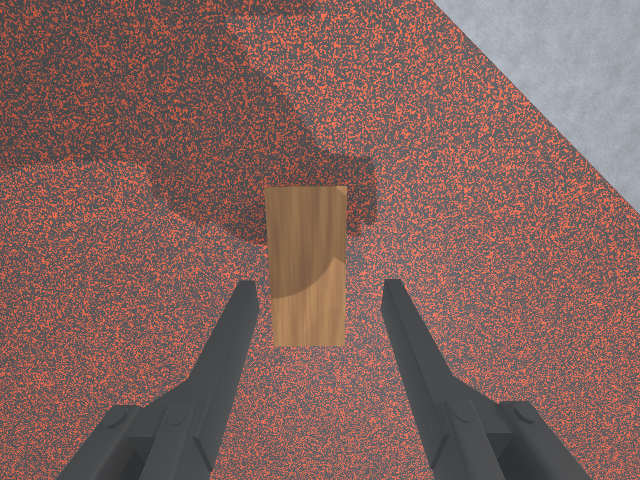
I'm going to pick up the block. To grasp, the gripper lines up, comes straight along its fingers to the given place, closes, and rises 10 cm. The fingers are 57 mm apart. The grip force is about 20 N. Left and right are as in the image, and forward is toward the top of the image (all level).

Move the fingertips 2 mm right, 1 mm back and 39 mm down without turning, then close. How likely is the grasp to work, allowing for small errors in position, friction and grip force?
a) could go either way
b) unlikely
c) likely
a

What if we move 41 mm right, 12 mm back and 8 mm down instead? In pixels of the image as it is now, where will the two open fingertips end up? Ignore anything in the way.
[345, 311] and [459, 310]

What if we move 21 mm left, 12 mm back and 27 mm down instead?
[232, 296] and [332, 295]

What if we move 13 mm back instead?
[259, 323] and [380, 321]

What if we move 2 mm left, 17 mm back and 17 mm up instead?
[244, 355] and [386, 353]
